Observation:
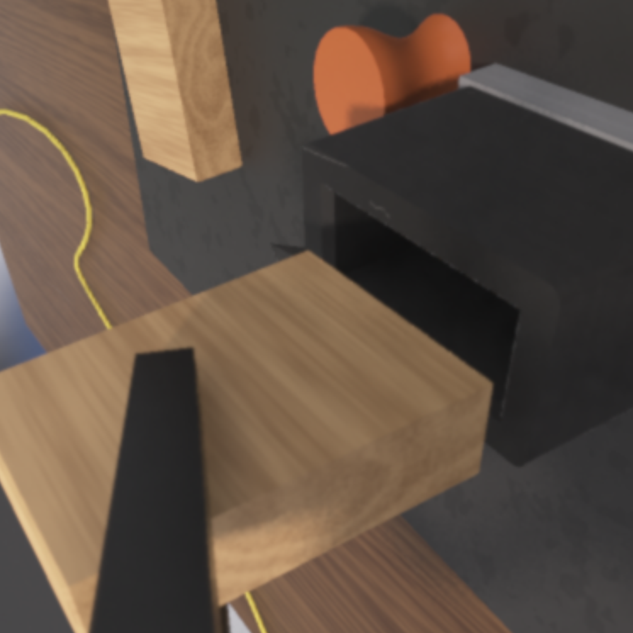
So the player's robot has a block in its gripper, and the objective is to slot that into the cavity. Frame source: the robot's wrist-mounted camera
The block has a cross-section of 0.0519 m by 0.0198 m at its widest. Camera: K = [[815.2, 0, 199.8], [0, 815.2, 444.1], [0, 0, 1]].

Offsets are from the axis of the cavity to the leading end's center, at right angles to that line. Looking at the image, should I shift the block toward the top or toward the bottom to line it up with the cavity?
Shift it toward the top of the image.
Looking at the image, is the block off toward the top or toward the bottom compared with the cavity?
It's off toward the bottom of the image.
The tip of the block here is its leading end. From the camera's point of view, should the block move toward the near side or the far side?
Toward the far side.
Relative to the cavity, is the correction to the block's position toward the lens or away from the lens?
Away from the lens
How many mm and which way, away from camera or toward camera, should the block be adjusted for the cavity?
4 mm away from the camera.
